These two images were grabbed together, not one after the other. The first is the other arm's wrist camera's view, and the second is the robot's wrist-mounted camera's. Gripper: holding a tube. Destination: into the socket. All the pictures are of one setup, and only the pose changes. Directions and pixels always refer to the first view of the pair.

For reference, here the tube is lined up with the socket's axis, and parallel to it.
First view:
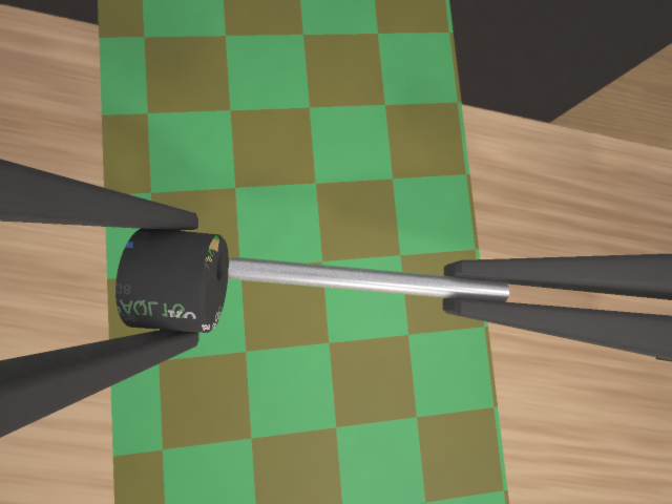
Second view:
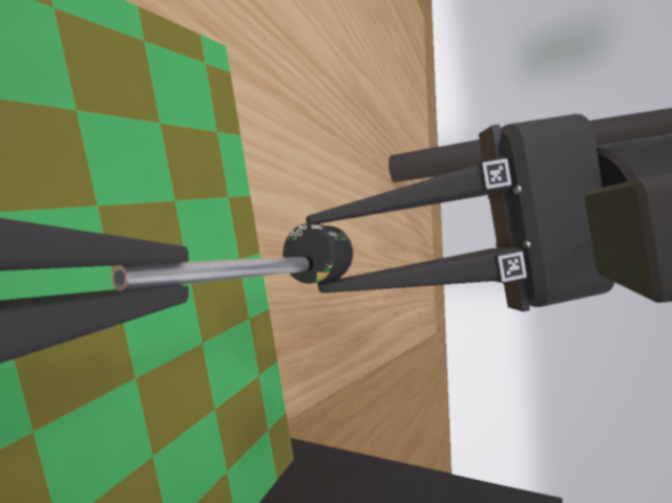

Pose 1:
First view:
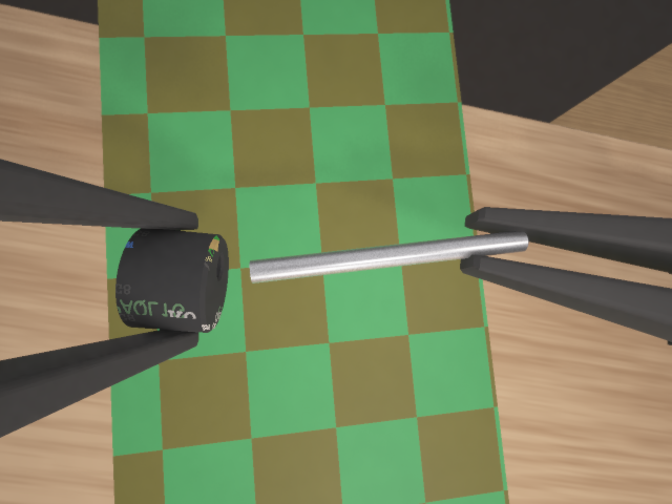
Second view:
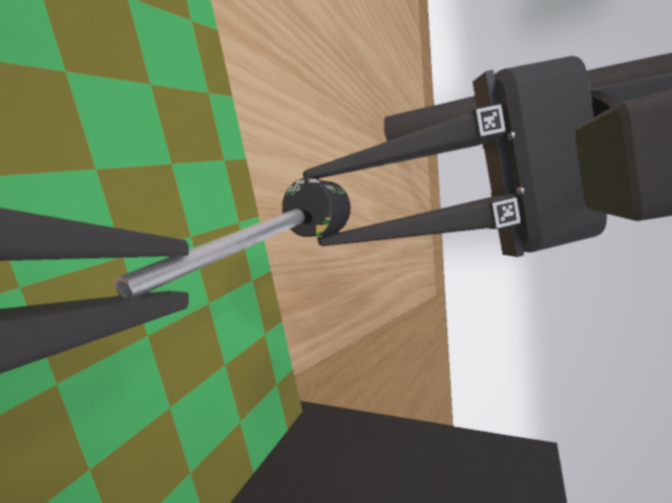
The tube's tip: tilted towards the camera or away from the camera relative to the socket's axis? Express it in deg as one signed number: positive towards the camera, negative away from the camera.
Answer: 1
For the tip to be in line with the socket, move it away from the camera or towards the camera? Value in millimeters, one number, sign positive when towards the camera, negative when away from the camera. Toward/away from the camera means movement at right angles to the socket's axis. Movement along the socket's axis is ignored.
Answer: -2
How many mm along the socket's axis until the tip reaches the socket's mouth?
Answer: 11 mm

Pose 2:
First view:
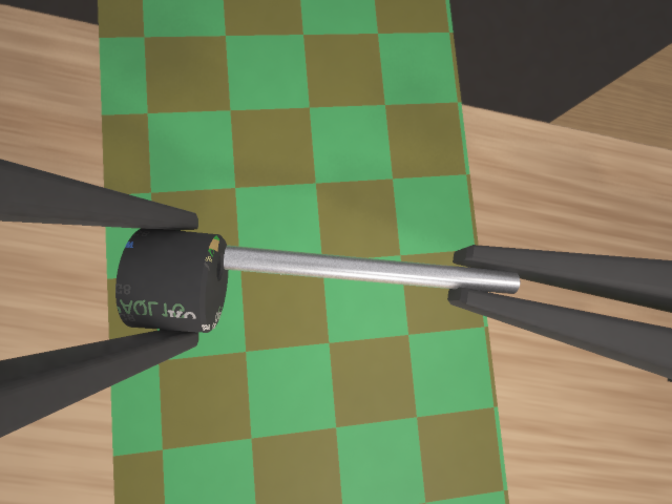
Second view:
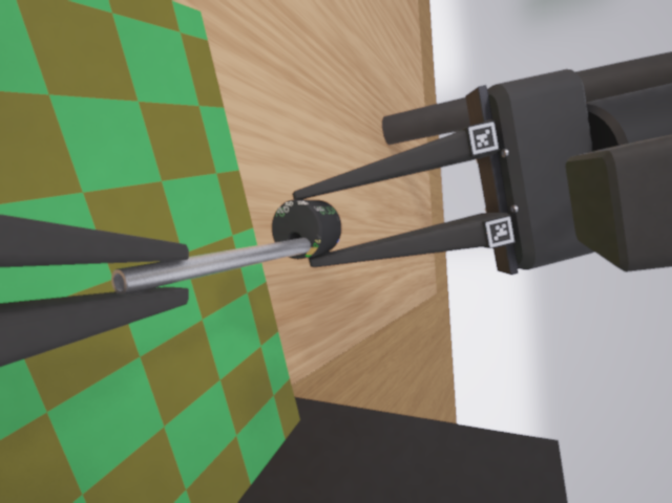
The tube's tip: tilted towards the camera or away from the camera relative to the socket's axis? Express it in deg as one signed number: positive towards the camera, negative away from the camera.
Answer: 1
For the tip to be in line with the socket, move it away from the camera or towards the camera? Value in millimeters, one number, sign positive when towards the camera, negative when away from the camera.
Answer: -8
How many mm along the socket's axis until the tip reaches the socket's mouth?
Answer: 3 mm
